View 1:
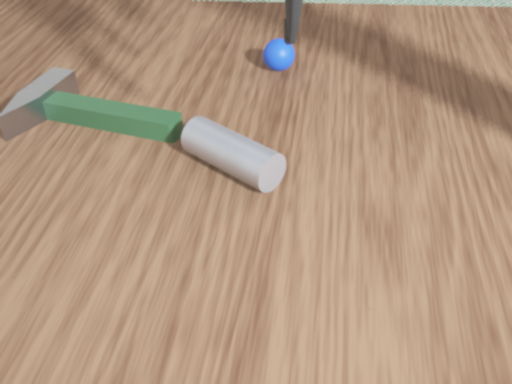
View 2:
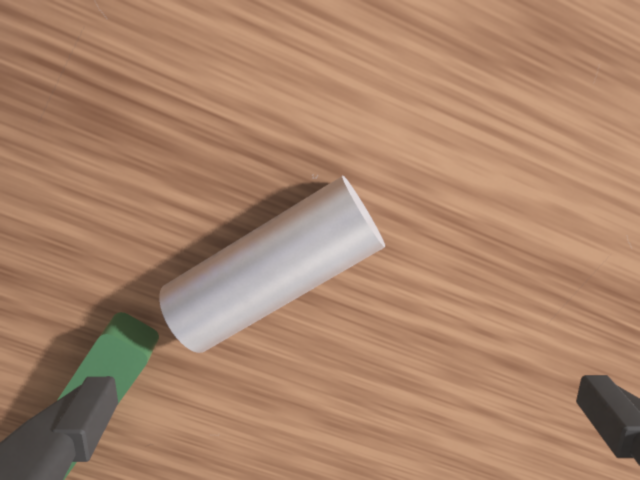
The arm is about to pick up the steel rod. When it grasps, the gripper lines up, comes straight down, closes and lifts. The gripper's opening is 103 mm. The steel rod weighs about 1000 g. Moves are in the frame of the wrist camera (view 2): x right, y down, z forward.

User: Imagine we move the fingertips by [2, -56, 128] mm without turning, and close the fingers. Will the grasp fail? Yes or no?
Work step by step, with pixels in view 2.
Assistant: Open fingertips: [226, 190] and [450, 191]
Their height above the table: 26 mm
Way in: clear.
The fingers overlap it by 10 mm from their tips.
They meet a corner or a slope.
That's too steep for friction to hold.
Answer: Yes

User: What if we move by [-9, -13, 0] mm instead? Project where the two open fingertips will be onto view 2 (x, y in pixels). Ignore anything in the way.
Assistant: [76, 330] and [537, 330]

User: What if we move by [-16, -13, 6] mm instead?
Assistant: [57, 328] and [496, 328]

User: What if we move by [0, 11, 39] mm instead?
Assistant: [167, 389] and [514, 388]

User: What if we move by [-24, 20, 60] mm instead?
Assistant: [113, 399] and [422, 398]

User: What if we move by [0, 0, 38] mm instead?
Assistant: [165, 354] and [516, 353]

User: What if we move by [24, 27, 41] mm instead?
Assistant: [250, 442] and [592, 440]
